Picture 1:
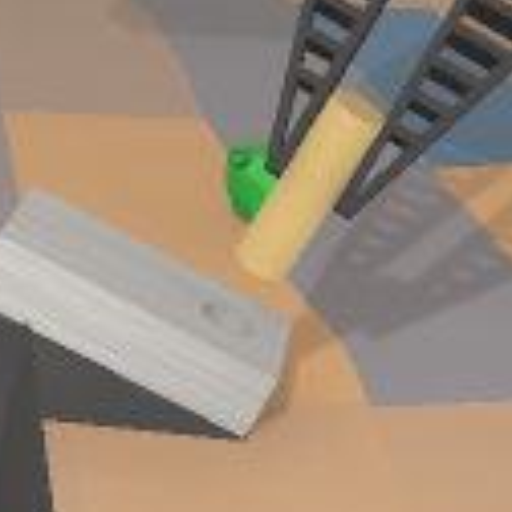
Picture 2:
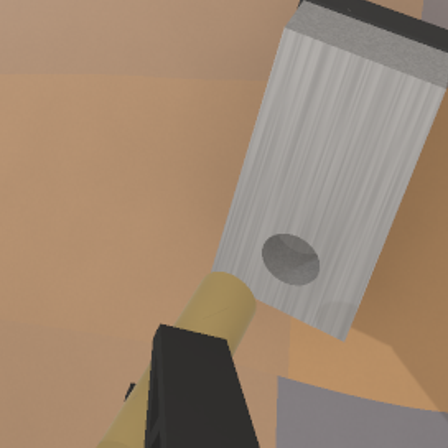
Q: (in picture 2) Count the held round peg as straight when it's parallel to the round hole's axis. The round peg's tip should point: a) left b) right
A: a

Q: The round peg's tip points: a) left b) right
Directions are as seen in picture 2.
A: b

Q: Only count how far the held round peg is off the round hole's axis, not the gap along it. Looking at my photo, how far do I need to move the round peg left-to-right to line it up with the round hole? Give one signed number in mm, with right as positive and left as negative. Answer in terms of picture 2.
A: +7.5 mm

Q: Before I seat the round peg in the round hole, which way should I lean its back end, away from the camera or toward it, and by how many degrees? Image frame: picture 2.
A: Toward the camera, by 2.8 degrees.
